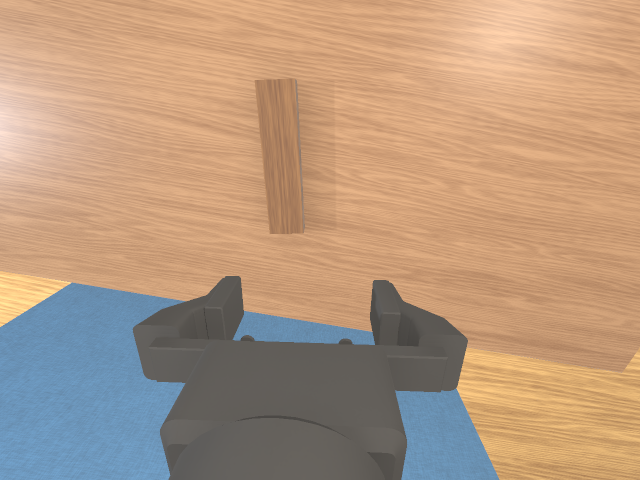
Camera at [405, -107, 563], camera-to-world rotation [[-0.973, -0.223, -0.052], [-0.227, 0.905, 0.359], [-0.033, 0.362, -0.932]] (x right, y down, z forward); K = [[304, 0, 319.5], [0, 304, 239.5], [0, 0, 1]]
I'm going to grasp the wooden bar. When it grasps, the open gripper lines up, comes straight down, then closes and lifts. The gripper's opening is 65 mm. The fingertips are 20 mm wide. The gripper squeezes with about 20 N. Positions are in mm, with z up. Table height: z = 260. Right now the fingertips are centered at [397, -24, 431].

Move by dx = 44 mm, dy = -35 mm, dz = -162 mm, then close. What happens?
It's held firmly, and lifts cleanly.

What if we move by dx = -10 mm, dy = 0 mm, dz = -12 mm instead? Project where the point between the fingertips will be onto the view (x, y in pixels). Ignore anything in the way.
[326, 290]

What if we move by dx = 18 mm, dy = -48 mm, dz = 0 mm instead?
[289, 198]

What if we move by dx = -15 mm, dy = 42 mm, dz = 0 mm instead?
[316, 366]

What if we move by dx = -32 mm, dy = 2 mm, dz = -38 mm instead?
[359, 278]
